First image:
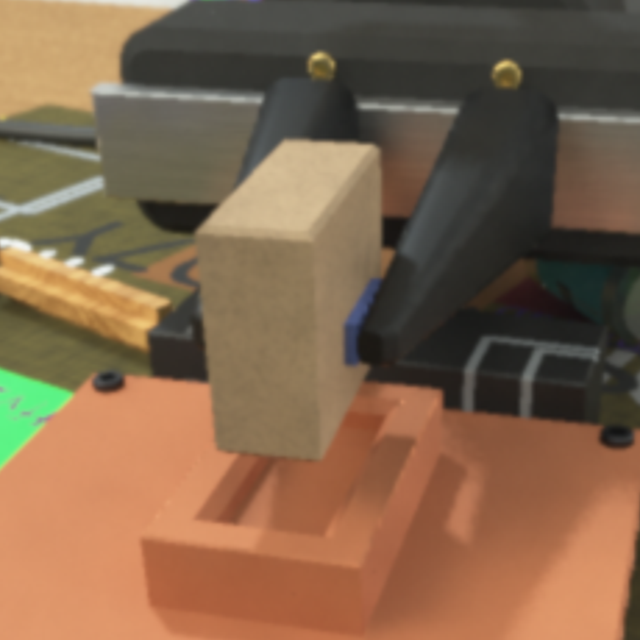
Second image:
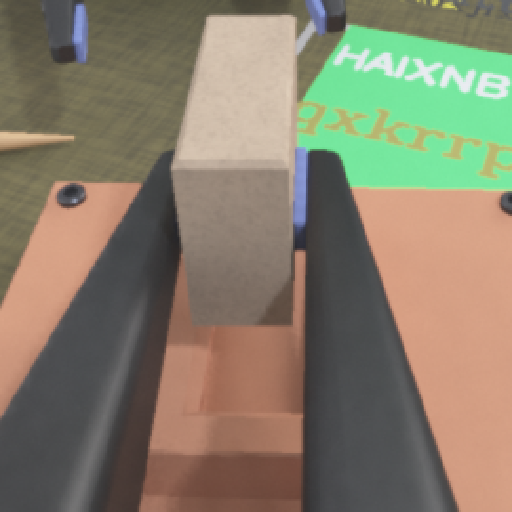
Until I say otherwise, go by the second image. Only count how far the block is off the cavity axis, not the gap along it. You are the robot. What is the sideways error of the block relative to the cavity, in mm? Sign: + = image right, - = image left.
-1 mm
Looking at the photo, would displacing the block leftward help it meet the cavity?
No
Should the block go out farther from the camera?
No
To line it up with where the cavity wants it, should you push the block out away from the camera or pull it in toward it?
Pull in
